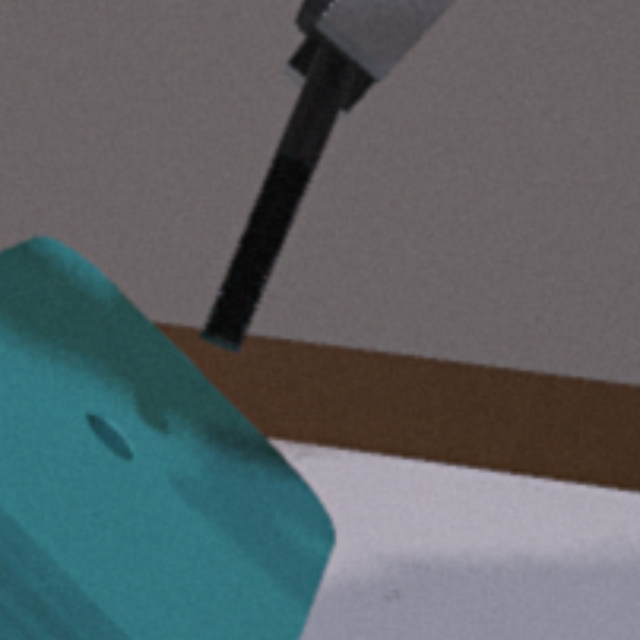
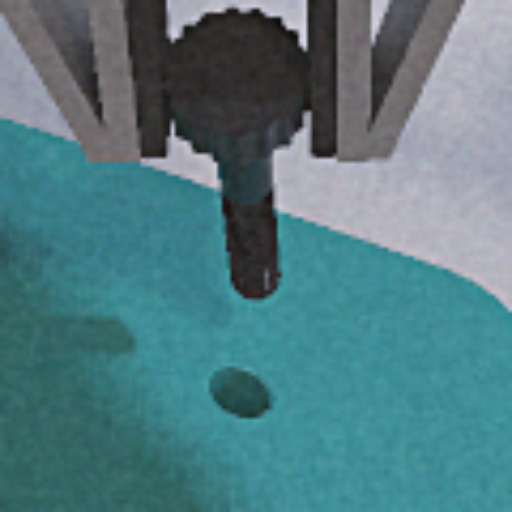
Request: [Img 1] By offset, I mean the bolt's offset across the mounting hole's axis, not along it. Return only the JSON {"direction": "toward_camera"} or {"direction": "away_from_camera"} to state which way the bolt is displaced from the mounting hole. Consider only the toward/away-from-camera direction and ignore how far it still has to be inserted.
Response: {"direction": "away_from_camera"}
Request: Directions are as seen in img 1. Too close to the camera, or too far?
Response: Too far.
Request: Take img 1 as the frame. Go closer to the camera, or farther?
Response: Closer.
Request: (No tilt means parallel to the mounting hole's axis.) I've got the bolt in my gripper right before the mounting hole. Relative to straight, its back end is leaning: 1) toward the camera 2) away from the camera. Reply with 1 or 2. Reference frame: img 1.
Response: 2
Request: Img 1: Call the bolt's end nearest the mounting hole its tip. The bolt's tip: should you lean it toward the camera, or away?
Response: away
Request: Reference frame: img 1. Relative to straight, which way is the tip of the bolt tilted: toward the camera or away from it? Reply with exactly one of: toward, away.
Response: toward
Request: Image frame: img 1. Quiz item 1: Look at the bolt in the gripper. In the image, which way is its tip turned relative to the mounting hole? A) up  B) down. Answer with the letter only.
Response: B
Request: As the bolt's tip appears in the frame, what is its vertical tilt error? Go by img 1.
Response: Tip tilted down
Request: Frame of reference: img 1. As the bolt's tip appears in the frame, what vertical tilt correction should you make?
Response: Tip tilted up
